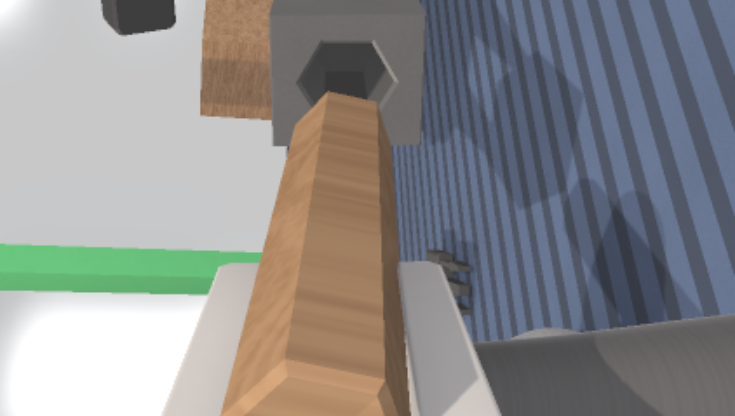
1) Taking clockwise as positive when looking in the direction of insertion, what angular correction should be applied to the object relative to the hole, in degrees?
-12.3°
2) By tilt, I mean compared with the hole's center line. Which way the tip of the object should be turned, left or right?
It should be turned to the left.
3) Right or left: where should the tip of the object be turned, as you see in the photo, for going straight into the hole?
left
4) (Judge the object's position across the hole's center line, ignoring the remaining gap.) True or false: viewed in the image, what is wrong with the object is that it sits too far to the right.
False
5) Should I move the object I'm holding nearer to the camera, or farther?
I should move it nearer.
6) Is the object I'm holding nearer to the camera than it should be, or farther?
It's farther than it should be.
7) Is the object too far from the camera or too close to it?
Too far from the camera, by 2.5 mm.
